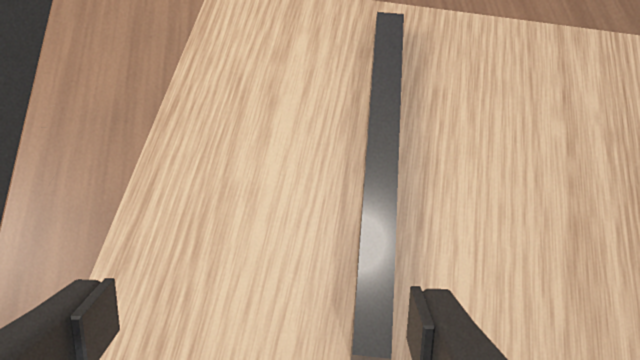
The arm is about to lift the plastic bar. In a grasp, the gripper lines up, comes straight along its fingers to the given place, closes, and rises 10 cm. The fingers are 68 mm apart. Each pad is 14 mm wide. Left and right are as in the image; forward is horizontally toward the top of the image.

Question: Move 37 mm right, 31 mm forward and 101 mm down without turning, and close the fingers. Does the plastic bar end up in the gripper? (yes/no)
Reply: yes

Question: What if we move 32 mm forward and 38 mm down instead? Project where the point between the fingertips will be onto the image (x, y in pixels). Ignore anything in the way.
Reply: [279, 239]

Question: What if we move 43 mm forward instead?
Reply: [271, 152]
